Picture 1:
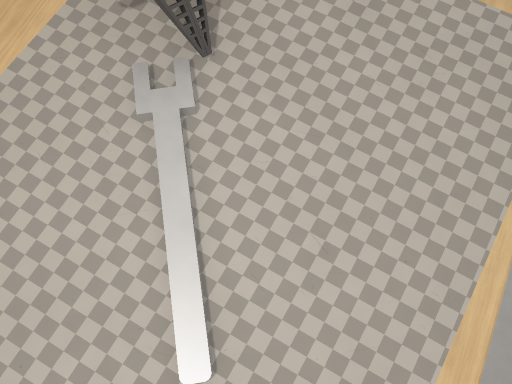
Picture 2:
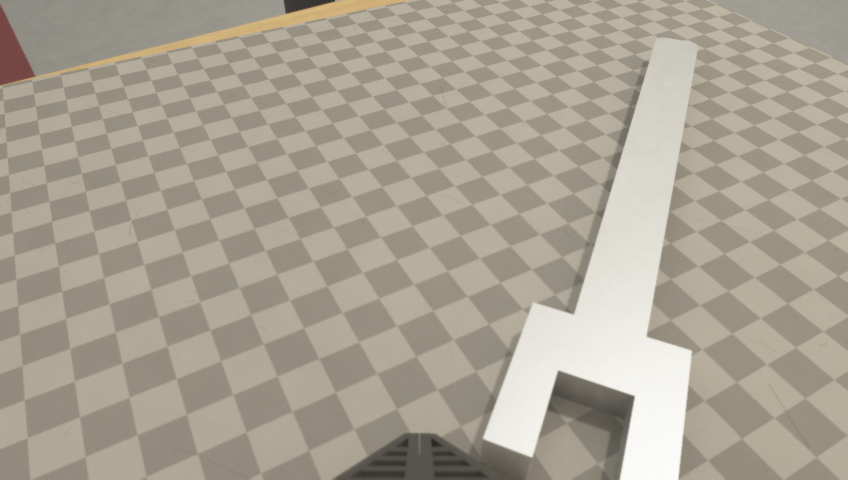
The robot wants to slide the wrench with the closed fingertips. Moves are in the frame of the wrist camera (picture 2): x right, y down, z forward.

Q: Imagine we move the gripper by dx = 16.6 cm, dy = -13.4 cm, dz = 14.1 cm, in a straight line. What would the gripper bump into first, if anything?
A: The wrench

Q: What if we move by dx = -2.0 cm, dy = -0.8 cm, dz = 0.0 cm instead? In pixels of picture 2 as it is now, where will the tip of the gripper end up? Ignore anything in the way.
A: (343, 413)
